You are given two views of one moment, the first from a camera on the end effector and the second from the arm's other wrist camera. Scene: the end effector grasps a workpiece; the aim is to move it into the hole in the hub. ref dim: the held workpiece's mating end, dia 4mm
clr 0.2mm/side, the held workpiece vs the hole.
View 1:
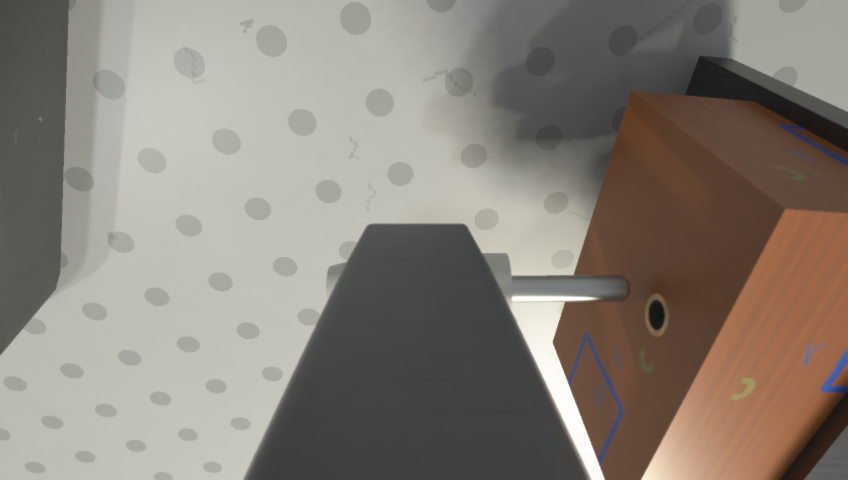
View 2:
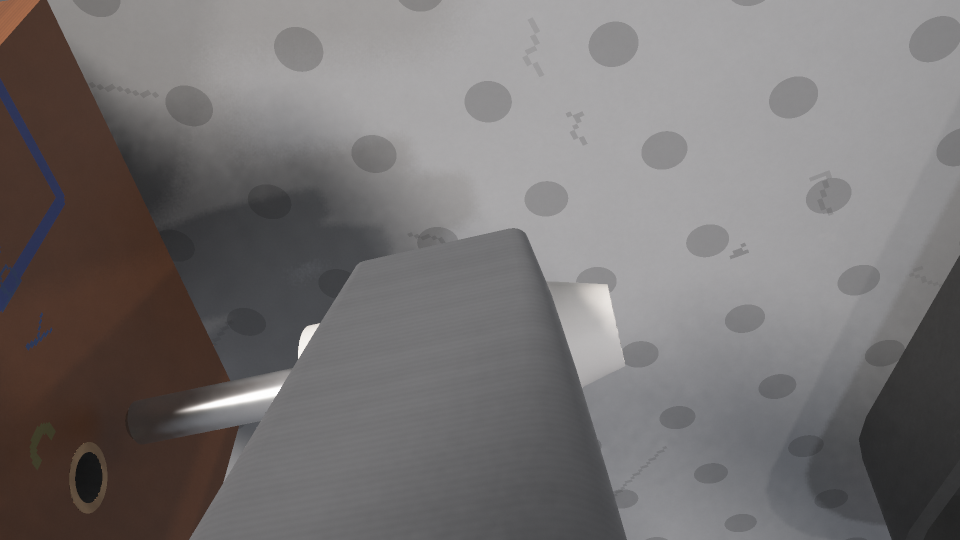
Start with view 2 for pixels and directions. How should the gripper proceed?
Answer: Tilt the workpiece's back end 6° toward the bottom of the picture and 3° further from the camera, pivoting on its tip. Move the workpiece 4.3 mm toward the bottom of the picture and 3.9 mm nearer to the camera. Then slide it straight in.
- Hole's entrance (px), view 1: (656, 315)
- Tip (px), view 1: (626, 288)
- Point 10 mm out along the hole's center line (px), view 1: (588, 312)
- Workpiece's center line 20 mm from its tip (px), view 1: (492, 288)
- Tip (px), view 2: (133, 423)
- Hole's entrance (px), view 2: (88, 477)
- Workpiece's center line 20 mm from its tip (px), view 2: (343, 380)
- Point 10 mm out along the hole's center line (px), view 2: (199, 468)
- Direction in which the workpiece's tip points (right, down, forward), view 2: [-0.97, 0.21, 0.14]
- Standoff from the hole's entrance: 2.2 mm
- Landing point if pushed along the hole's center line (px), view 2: (111, 425)
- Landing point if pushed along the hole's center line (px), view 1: (640, 289)
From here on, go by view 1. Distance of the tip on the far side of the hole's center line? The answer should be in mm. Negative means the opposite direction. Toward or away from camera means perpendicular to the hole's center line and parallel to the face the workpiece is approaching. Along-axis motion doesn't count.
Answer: 4.5
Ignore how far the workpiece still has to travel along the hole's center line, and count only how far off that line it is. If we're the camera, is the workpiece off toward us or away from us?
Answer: away from us
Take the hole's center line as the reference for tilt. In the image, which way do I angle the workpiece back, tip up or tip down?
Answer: Tip down
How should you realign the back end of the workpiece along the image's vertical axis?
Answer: Tilt it up
